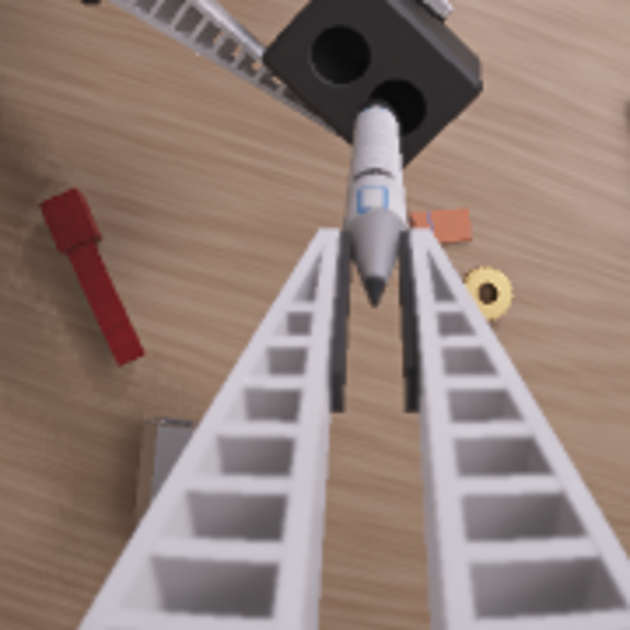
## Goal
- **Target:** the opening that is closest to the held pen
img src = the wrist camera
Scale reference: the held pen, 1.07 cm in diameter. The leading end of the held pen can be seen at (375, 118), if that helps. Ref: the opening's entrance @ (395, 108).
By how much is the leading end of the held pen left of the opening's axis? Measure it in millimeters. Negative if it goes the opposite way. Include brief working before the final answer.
Leading end at (375, 118), opening at (395, 108)
Gap along the axis ≈ 10.0 mm
Pushed straight in, it lands at (380, 110)
Its miss has a component of 15.8 px left
Scale that way ≈ 3.57 px/mm
Offset = 15.8 / 3.57 = 4.4 mm
Final answer: 4.4

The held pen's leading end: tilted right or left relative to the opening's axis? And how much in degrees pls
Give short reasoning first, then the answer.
Leading end at (375, 118)
50 mm back along its center line: (375, 171)
If it were straight, that would be at (347, 173)
The difference has a component of 28.0 px right
At about 4.81 px/mm, that's 28.0 / 4.81 = 5.8 mm
Its back end leans asin(5.8 / 50) = 7° that way, so its leading end points left
Final answer: Left, 7°
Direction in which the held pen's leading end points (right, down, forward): [0.00, -0.37, 0.93]
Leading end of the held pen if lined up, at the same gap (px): (392, 116)
